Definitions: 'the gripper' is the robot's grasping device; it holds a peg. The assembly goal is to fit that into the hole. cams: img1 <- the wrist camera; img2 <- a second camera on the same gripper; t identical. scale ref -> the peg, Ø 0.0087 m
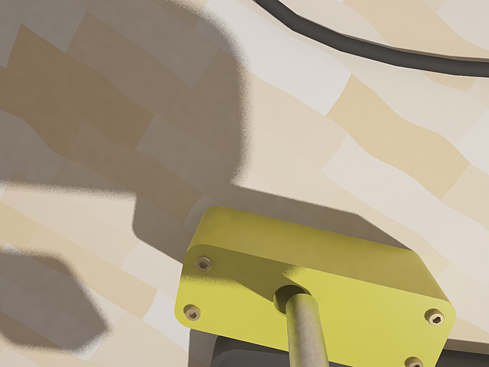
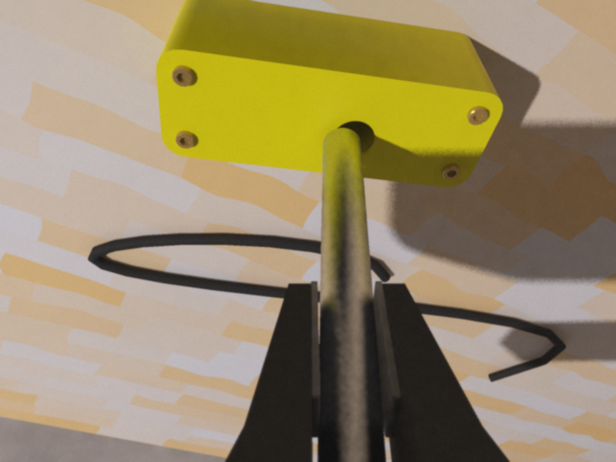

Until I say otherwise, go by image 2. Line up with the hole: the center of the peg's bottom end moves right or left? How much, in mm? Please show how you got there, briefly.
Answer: Tip at (341, 144), hole at (354, 139)
Gap along the axis ≈ 2.1 mm
Pushed straight in, it lands at (341, 138)
Its miss has a component of 12.9 px left
Scale that way ≈ 4.36 px/mm
Offset = 12.9 / 4.36 = 3.0 mm
=> 3.0 mm right
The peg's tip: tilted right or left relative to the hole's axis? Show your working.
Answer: Tip at (341, 144)
50 mm back along its center line: (347, 330)
If it were straight, that would be at (357, 337)
The difference has a component of 8.8 px left
At about 6.45 px/mm, that's 8.8 / 6.45 = 1.4 mm
Its rear end leans asin(1.4 / 50) = 2° that way, so its tip points right
=> right
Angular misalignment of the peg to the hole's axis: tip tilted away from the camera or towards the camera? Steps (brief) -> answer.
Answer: If it were straight, the peg would be seen about 37° from end-on
It's seen about 35° from end-on
Its rear end leans 37 - 35 = 2° towards the camera, so its tip points away from the camera
=> away
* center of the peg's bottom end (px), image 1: (301, 307)
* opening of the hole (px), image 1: (290, 301)
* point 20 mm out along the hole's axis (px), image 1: (292, 350)
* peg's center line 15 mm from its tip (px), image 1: (306, 346)
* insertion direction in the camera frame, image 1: [0.07, -0.30, 0.95]
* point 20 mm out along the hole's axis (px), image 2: (360, 198)
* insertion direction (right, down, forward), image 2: [0.00, -0.73, 0.69]
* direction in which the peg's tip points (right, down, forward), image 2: [0.03, -0.70, 0.71]
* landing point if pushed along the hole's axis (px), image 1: (301, 302)
